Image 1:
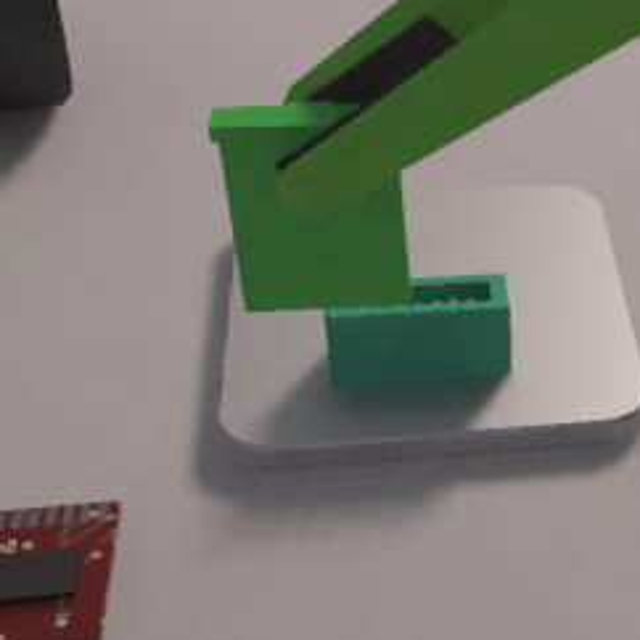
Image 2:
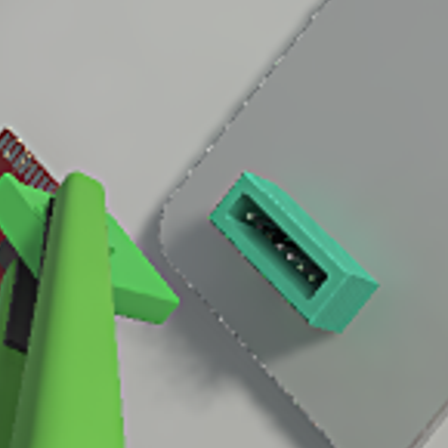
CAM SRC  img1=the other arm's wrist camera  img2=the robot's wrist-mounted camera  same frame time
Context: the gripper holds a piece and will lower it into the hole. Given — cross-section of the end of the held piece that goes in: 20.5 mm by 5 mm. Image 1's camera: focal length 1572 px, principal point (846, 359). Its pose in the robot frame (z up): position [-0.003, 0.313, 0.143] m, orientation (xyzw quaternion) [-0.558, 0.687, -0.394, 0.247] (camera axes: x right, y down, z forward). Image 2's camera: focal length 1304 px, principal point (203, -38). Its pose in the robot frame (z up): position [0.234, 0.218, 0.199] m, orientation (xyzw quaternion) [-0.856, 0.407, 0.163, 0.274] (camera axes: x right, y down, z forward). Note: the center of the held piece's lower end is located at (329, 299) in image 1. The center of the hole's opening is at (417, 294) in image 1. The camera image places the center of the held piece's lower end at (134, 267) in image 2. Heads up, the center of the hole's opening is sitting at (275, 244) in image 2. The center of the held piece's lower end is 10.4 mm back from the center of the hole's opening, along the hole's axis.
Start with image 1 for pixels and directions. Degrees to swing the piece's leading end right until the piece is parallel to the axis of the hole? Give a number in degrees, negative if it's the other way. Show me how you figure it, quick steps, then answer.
Leading end at (329, 299)
20 mm back along its center line: (313, 163)
If it were straight, that would be at (315, 163)
The difference has a component of 2.5 px left
At about 8.55 px/mm, that's 2.5 / 8.55 = 0.3 mm
Its tail end leans asin(0.3 / 20) = 1° that way, so its leading end points right
Answer: -1

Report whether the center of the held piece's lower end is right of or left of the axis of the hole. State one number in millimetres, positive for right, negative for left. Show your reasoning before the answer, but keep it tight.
Leading end at (329, 299), hole at (417, 294)
Gap along the axis ≈ 10.4 mm
Pushed straight in, it lands at (336, 364)
Its miss has a component of 86.3 px left
Scale that way ≈ 7.5 px/mm
Offset = 86.3 / 7.5 = 11.5 mm
Answer: -11.5

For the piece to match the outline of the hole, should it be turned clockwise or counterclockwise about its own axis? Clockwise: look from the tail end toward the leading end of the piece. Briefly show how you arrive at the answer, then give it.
Across its leading end, its midline runs from (246, 303) to (411, 296)
Matched to the hole, that would run from (246, 305) to (411, 294)
So it's rolled about 2° clockwise
Answer: counterclockwise

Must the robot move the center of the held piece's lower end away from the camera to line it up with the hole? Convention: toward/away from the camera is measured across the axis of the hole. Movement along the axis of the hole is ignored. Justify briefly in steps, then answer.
Image 1: leading end at (329, 299), hole at (417, 294)
Image 2: leading end at (134, 267), hole at (275, 244)
Let g be the gap along the axis, d the offset away from image 1's camera, and s the offset to the right in image 1
s ≈ -11.5 mm
In image 1 it looks -0.1 mm out along the axis: 0.84 g + 0.54 d + 0.02 s = -0.1
In image 2 it looks 10.7 mm across the axis (down is positive): -0.93 d + 0.37 s = 10.7
Solving: g = 10.5 mm, d = -16.1 mm
Answer: yes

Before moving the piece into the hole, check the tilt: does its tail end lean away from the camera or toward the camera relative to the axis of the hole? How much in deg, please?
0 deg
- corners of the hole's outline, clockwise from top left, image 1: (342, 289), (489, 281), (492, 300), (342, 308)
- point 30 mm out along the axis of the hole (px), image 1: (404, 105)
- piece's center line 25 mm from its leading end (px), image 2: (36, 239)
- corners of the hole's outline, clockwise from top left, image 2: (244, 190), (329, 275), (308, 302), (224, 215)
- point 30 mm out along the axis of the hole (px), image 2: (176, 209)
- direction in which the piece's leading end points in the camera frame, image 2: [0.51, 0.34, 0.79]
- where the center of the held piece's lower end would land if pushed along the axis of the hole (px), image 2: (169, 277)
